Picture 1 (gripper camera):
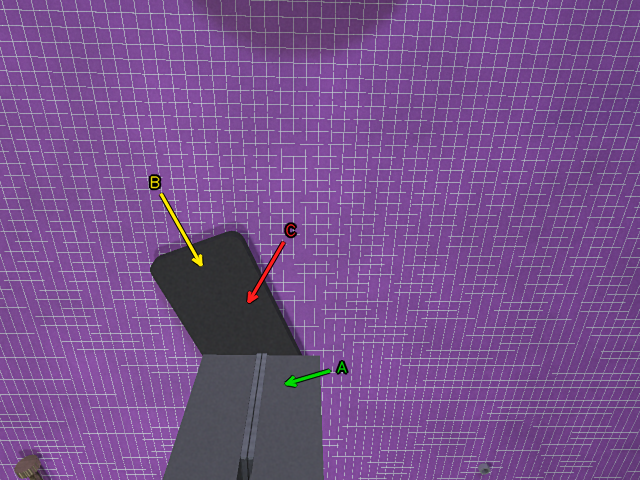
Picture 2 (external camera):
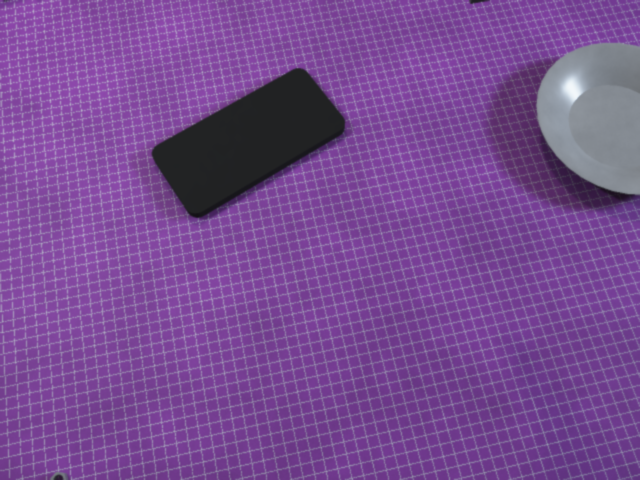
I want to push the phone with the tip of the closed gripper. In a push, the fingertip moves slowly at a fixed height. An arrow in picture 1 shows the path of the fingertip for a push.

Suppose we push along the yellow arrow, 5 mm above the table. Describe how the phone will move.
It slides along with almost no turn.

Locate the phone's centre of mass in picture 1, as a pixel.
(236, 325)
